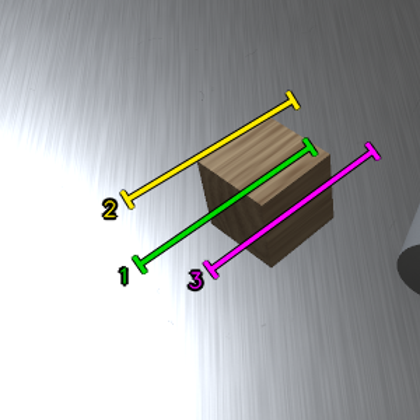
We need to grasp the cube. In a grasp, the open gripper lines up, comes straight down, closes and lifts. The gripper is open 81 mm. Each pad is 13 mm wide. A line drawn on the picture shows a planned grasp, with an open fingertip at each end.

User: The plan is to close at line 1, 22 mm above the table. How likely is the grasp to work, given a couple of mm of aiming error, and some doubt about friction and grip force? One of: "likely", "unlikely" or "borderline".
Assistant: likely
